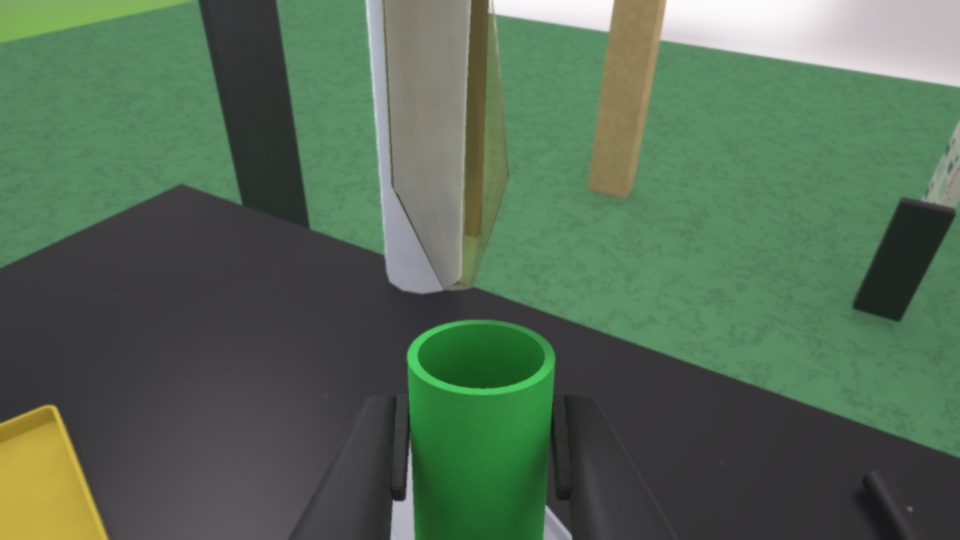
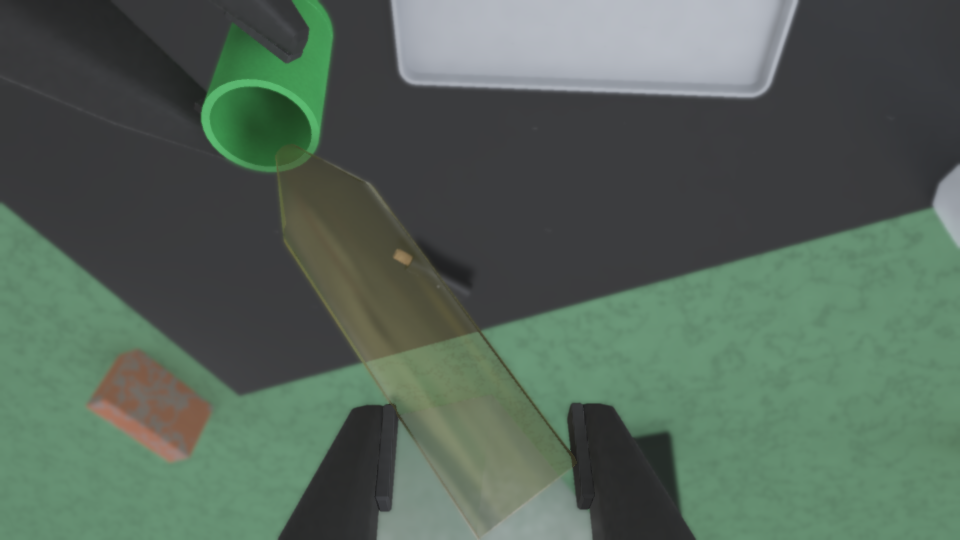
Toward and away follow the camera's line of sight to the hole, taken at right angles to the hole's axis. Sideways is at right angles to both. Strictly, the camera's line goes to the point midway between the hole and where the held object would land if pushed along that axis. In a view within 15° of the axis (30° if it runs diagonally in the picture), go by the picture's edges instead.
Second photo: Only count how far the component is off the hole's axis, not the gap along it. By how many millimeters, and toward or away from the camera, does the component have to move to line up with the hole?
3.2 mm away from the camera.
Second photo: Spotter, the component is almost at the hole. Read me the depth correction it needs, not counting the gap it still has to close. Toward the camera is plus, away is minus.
-3.2 mm
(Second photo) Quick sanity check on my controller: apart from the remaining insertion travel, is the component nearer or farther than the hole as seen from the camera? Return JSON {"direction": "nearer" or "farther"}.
{"direction": "nearer"}
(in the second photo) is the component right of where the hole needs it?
yes
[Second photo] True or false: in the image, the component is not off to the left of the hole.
True
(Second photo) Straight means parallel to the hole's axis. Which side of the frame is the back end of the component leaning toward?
Right
